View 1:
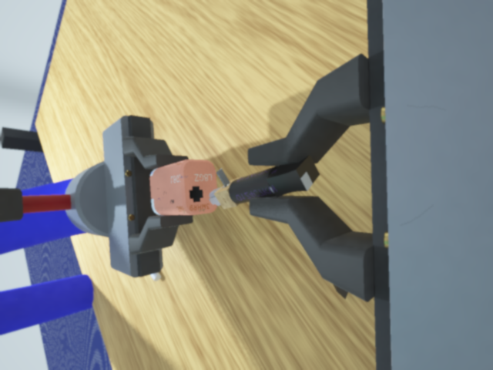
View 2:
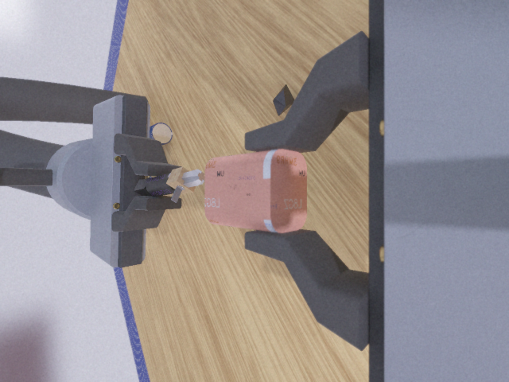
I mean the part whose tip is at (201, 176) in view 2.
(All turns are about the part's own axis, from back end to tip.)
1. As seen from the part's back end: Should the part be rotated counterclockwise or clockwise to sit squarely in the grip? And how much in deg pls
clockwise, 30 deg
